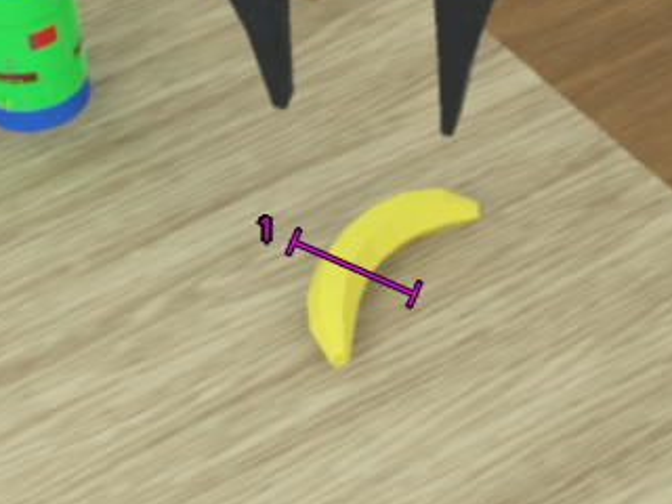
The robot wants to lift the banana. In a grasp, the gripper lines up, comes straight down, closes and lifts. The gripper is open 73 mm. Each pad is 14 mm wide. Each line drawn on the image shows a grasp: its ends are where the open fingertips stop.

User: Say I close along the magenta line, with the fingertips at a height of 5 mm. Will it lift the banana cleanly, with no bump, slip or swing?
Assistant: Yes
